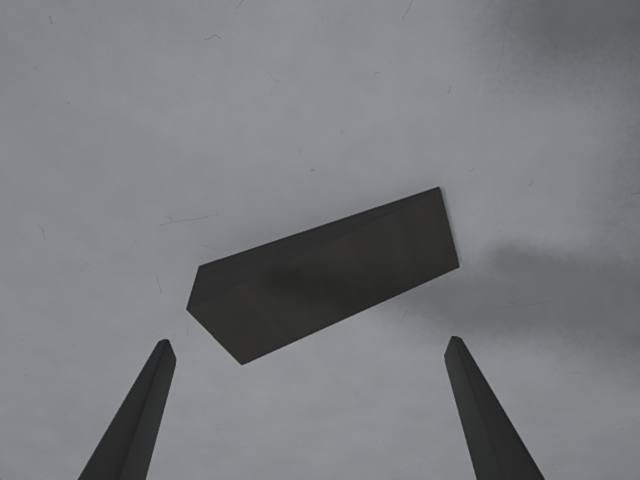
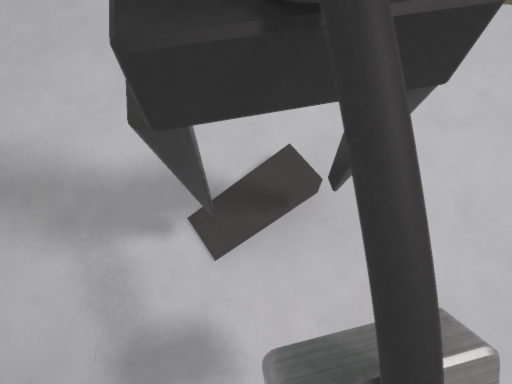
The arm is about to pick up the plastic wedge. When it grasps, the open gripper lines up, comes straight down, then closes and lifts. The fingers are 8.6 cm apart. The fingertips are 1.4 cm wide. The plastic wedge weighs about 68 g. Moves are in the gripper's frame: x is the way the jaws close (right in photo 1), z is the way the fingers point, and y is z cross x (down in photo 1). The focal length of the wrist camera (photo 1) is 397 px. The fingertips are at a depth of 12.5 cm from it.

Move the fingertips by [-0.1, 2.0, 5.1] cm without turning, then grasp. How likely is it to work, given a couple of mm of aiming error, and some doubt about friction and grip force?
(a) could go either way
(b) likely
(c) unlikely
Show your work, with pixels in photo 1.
Open fingertips: [211, 275] and [406, 274]
Their height above the table: 1.0 cm
Way in: a finger hits the plastic wedge at [202, 310].
Answer: c
